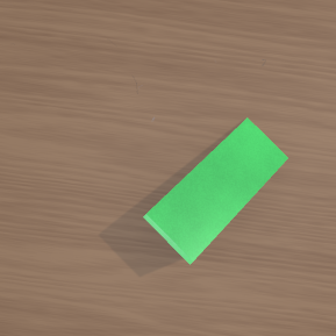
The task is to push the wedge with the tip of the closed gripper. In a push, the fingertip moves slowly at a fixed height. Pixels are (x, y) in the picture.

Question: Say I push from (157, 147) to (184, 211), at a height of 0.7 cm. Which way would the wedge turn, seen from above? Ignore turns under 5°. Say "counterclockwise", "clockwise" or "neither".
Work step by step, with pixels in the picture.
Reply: In the picture, it goes mostly down.
The center of mass is at (205, 200).
The push's line passes left of the center of mass.
Pushing down, left of the center of mass, turns it counterclockwise.
Answer: counterclockwise
